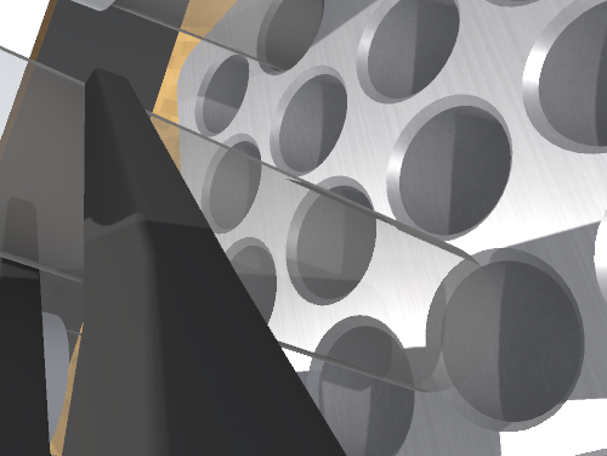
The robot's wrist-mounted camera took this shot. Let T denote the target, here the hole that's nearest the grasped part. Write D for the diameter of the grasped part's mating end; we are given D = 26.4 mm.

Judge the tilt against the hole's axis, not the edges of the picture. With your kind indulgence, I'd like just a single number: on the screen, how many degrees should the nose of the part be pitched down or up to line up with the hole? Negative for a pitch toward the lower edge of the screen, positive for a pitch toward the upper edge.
+4°
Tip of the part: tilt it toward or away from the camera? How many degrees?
Toward, 5°
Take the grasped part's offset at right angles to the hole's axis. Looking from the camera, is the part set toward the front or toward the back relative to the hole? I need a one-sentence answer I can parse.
It is set toward the back.
